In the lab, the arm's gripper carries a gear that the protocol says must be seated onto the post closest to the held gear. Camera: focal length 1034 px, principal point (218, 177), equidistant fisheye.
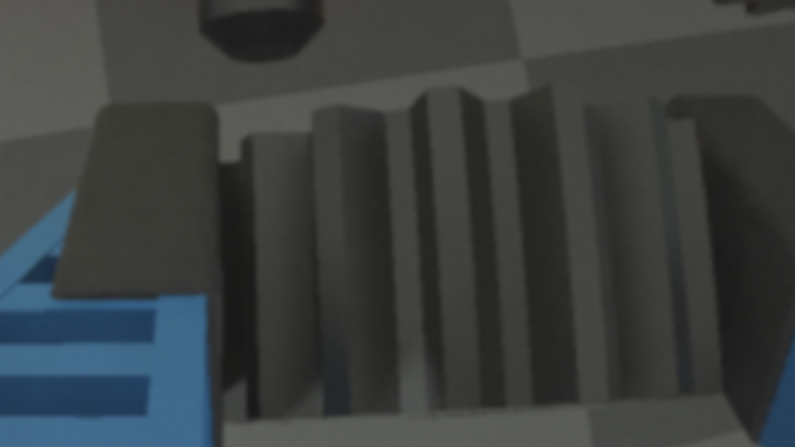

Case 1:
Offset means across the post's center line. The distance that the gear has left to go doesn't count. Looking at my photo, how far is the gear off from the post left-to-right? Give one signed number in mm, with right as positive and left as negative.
+13.8 mm
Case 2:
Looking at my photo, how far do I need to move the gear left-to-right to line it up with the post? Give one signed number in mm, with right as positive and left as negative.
-13.8 mm
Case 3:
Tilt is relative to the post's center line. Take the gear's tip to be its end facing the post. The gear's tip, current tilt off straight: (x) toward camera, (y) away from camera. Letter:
y
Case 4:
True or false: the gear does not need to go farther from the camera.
True
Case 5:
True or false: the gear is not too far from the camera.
False
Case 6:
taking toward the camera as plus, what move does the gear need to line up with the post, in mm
+3.3 mm
